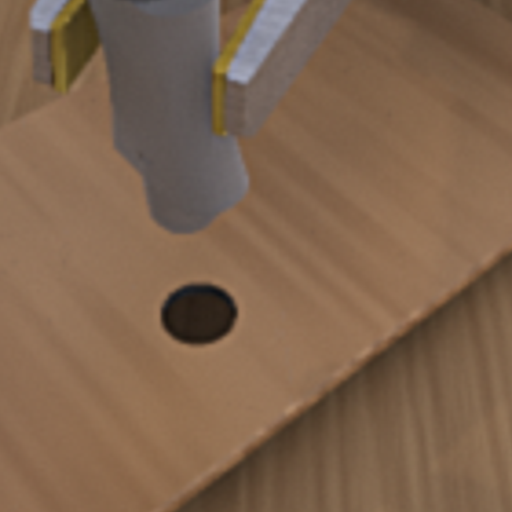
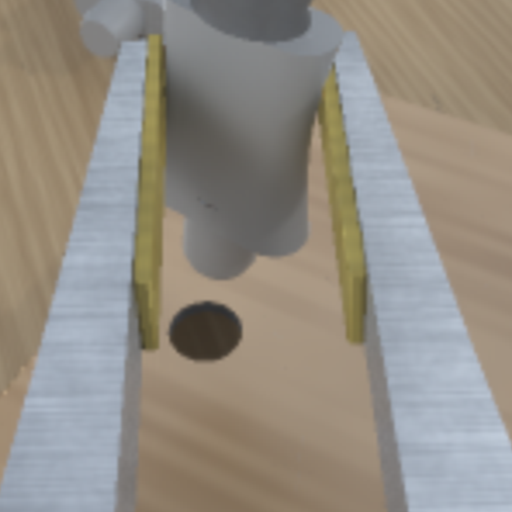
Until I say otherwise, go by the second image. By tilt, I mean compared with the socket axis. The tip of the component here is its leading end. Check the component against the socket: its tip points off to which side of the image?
Left
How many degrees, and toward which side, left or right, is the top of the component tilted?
8 degrees, right
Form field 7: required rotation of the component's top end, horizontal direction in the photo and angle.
Left, 8°
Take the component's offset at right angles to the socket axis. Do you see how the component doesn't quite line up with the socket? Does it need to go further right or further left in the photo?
It needs to go further left.
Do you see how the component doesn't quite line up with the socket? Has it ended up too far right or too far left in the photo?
It's ended up too far right.
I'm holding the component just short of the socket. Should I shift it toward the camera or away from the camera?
I should shift it away from the camera.
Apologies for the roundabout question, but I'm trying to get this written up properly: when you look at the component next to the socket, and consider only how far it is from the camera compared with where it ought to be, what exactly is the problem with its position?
It's too close to the camera
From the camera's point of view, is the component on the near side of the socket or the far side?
The near side.
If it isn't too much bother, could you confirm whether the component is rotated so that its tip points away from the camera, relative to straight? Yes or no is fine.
No
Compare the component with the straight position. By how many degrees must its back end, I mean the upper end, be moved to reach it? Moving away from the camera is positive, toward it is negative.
-2°
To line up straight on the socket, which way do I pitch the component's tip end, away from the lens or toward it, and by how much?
Away from the lens, 2°
